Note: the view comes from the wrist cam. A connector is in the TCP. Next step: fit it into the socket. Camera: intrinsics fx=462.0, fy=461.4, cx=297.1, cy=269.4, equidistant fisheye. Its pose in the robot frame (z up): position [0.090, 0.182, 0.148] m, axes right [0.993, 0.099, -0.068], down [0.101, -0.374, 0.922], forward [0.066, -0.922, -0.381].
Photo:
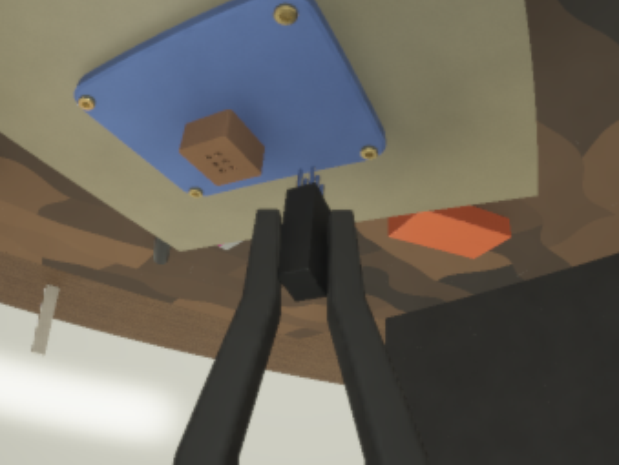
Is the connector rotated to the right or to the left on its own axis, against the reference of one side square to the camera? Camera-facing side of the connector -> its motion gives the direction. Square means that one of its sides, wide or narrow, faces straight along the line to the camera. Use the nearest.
left
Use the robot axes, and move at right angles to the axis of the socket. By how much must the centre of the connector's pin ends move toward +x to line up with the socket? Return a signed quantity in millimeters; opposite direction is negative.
-25.6
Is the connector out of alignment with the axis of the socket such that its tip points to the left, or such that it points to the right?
right
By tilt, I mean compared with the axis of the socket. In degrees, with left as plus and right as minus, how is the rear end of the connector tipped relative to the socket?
+3°
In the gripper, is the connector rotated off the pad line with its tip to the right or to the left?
right
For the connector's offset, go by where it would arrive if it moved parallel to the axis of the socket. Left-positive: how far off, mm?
-25.5 mm
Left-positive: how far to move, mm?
25.5 mm
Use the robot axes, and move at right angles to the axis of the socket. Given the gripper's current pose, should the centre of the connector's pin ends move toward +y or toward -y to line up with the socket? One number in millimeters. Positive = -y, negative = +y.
+1.5
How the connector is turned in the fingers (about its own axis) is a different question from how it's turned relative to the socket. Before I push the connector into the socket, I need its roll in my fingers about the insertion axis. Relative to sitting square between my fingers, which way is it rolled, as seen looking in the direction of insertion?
Counterclockwise
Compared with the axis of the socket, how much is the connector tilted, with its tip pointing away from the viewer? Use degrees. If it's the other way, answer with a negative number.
+14
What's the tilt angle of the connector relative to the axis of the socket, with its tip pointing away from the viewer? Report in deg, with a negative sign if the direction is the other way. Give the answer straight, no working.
+14
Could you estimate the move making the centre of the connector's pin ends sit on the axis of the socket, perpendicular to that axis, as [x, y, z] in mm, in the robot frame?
[-25.6, -1.5, 0.0]
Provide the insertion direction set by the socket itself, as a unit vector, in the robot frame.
[0.00, 0.00, -1.00]
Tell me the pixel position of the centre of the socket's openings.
(220, 163)
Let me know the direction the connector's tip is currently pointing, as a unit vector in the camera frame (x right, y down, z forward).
[0.08, -0.80, 0.59]
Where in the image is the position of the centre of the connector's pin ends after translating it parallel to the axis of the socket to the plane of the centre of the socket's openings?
(312, 169)
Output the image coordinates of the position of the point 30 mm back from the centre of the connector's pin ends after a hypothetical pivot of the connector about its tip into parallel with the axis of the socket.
(305, 280)
